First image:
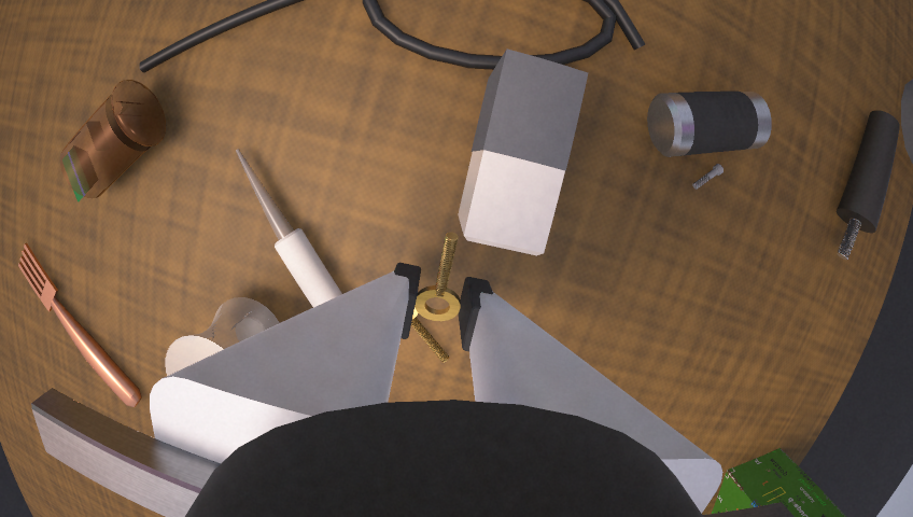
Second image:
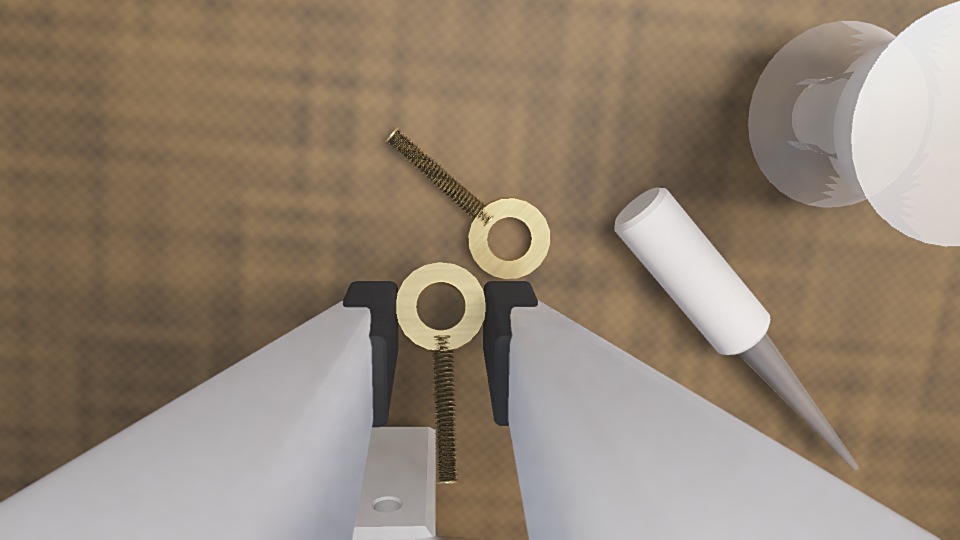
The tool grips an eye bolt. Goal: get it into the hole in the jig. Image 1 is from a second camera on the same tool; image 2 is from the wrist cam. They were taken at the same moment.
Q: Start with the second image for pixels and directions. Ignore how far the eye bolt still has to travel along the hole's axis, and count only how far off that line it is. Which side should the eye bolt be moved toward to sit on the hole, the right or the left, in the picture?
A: left
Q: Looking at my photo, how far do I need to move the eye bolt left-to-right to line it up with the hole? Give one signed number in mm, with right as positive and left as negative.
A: -10 mm
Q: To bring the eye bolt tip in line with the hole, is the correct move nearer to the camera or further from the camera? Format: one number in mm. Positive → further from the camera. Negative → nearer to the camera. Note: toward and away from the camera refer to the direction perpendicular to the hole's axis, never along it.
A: -4
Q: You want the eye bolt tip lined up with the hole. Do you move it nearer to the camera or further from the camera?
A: Nearer
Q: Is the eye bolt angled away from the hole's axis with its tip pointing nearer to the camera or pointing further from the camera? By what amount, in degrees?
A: Nearer, 27 degrees
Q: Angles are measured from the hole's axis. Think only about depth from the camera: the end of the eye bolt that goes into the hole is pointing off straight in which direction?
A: Toward the camera
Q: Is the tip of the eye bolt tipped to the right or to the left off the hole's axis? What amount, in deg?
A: Right, 1 degree
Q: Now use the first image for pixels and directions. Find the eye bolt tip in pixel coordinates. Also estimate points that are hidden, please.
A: (452,235)
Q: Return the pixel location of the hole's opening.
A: (487,240)
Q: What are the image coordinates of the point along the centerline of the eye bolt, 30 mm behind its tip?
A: (437,302)
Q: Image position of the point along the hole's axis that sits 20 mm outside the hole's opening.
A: (471,303)
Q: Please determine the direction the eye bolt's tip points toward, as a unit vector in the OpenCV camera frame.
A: [0.18, -0.73, -0.66]
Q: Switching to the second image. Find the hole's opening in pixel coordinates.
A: (387,504)
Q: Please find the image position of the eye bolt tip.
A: (447,483)
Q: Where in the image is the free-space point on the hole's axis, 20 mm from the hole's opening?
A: (385,390)
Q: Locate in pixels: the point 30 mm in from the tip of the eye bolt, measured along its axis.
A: (441,310)
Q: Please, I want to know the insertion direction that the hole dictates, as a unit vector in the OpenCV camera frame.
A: [-0.01, 0.97, 0.22]
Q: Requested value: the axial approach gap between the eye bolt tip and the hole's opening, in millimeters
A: 2 mm
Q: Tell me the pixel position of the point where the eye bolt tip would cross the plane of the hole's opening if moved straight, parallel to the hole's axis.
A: (447,491)
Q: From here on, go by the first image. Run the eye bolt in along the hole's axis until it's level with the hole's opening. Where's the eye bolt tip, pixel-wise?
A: (453,230)
